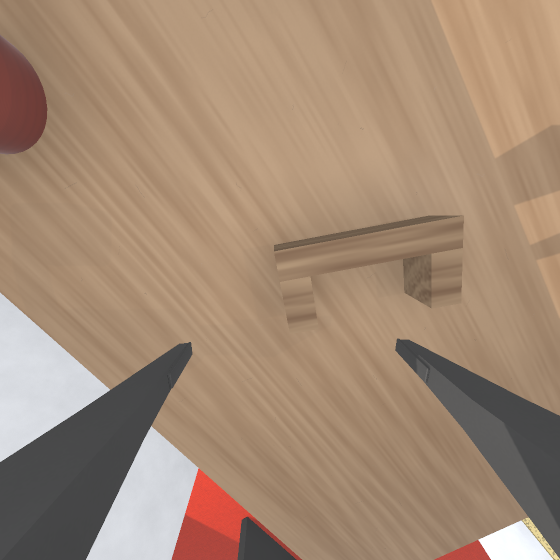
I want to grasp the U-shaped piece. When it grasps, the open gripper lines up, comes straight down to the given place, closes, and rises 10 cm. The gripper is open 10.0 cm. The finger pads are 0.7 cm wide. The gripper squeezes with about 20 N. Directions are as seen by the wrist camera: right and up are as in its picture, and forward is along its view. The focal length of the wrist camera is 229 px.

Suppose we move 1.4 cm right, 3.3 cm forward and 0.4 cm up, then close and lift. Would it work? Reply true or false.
false

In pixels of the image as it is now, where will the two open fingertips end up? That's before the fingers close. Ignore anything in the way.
(234, 326) and (392, 323)

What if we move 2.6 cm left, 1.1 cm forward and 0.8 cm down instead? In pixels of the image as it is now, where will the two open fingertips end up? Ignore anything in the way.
(151, 356) and (337, 352)

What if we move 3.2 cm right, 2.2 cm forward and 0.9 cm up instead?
(261, 320) and (430, 318)

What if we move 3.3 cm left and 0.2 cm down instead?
(123, 351) and (329, 347)

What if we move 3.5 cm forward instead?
(213, 331) and (368, 329)

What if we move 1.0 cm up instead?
(192, 327) and (395, 324)

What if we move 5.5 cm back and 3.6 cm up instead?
(105, 266) and (504, 262)
